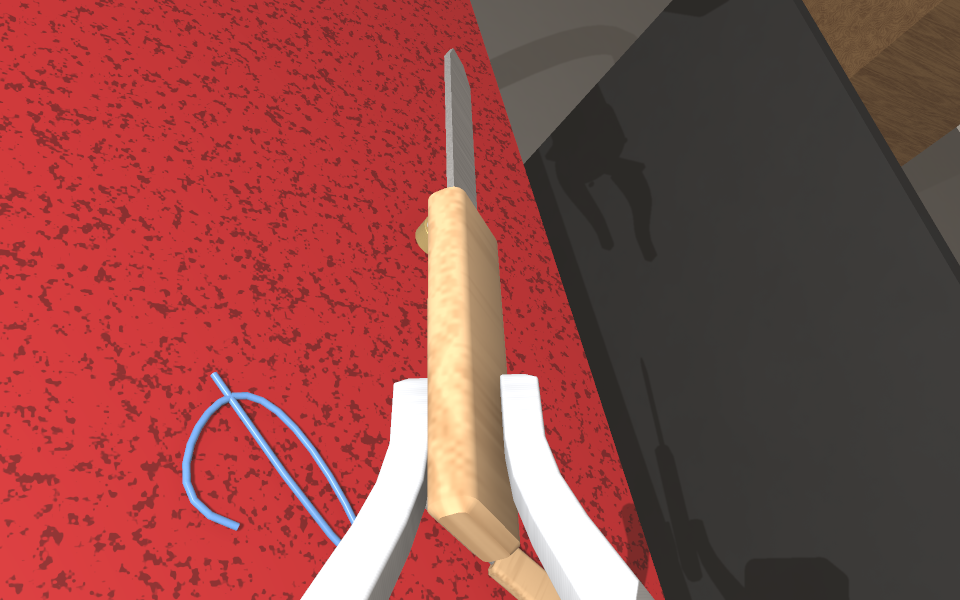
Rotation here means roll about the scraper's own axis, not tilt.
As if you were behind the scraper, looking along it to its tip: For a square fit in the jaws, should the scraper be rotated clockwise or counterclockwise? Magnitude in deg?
Clockwise, 24°
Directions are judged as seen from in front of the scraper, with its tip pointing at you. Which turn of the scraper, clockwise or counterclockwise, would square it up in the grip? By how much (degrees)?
Counterclockwise, 24°
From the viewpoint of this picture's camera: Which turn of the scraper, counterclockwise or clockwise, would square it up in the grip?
Clockwise
